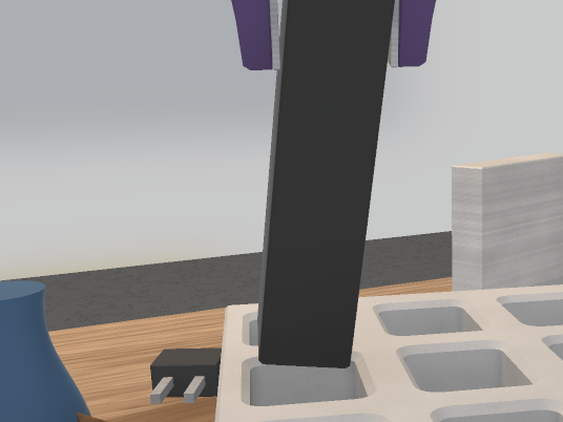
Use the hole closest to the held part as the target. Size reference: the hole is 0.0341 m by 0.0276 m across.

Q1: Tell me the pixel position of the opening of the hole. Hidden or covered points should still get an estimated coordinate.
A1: [305, 375]
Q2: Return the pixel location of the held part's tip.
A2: [301, 343]
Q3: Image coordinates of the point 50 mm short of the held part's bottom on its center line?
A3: [320, 151]
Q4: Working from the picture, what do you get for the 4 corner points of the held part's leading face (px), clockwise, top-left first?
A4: [260, 321], [336, 325], [346, 368], [262, 364]
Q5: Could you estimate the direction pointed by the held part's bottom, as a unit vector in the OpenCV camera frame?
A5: [-0.13, 0.92, 0.37]
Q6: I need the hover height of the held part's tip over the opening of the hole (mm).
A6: 5.2 mm
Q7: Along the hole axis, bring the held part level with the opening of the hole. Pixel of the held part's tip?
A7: [302, 362]
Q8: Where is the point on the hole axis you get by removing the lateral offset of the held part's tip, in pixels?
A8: [304, 355]
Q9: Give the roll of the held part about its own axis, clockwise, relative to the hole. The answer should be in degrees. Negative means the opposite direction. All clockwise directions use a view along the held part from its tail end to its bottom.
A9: 0
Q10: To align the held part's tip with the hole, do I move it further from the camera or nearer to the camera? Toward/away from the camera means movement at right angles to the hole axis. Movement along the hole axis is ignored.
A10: nearer
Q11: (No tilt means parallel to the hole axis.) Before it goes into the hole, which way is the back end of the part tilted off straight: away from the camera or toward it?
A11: The back end is tilted 7° toward the camera.
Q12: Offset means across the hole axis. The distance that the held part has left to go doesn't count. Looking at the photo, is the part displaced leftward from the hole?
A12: Yes
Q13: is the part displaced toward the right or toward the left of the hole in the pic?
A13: toward the left
